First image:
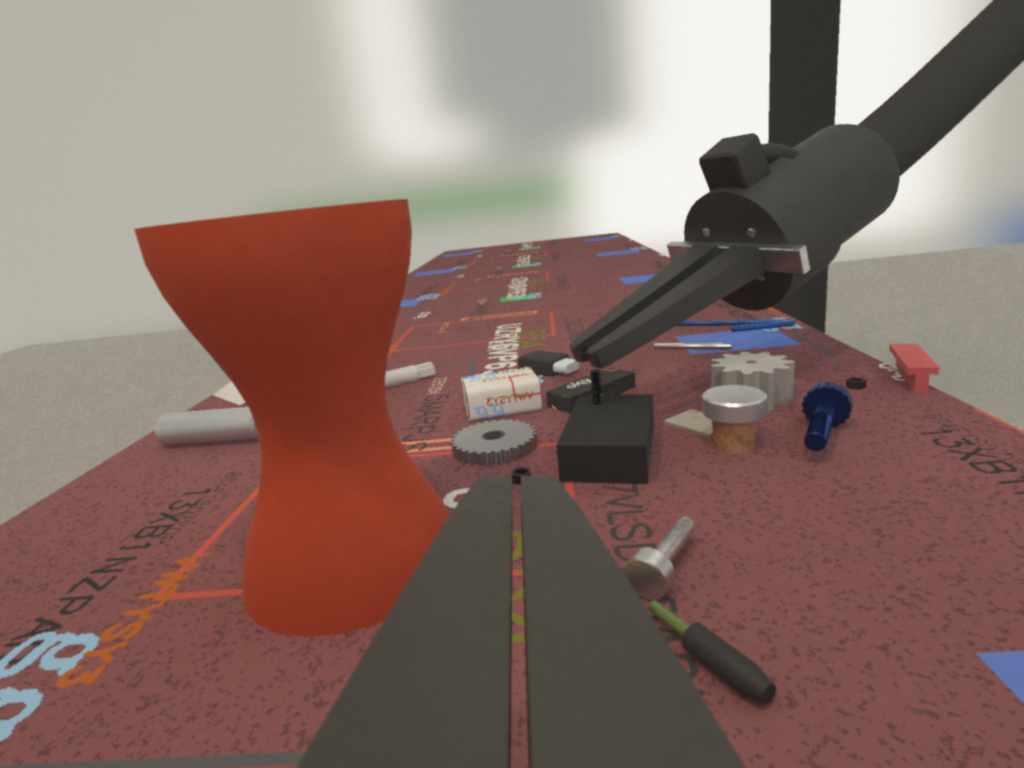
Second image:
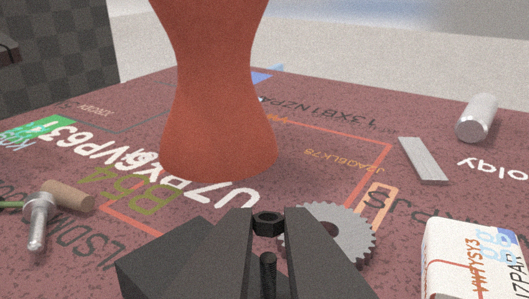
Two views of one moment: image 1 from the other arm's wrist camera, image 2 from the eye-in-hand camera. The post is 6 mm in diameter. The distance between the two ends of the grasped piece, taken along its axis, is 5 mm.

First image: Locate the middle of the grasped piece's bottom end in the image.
(588, 357)

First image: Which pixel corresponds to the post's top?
(595, 370)

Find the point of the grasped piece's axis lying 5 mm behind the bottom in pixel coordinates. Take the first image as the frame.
(586, 349)

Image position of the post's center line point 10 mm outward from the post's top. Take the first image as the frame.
(593, 353)

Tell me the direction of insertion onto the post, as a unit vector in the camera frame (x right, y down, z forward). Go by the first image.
[0.11, 0.95, 0.30]

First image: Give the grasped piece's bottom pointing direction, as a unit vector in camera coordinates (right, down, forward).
[0.32, 0.87, 0.37]

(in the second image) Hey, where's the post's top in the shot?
(268, 257)

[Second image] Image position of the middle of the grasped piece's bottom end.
(267, 231)

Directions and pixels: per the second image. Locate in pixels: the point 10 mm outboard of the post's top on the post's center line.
(268, 233)

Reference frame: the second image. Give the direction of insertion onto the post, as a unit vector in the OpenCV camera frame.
[0.00, 0.89, 0.46]

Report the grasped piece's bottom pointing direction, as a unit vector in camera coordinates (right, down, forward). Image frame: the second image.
[-0.02, 0.97, 0.23]

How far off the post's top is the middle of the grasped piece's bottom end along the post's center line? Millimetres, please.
8 mm

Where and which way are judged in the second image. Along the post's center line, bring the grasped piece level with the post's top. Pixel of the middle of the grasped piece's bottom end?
(267, 249)

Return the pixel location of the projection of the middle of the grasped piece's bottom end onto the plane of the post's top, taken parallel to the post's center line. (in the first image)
(589, 371)

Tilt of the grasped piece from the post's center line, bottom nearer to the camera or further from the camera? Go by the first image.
Further

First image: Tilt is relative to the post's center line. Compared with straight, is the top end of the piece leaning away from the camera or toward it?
Toward

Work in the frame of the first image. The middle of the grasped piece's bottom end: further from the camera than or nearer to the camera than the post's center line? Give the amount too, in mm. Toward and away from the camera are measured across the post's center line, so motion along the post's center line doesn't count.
2 mm nearer

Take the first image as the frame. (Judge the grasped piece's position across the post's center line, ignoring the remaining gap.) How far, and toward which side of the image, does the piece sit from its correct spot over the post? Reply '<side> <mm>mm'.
left 3mm

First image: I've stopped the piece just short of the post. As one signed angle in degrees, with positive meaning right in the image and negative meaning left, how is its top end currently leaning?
-12°

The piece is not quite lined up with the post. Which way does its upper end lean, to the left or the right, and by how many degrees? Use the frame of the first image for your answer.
To the left, 12°

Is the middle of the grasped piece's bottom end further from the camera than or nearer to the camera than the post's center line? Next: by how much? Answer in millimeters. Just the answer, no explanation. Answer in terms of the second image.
4 mm further

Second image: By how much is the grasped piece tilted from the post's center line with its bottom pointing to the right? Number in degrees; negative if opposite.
-1
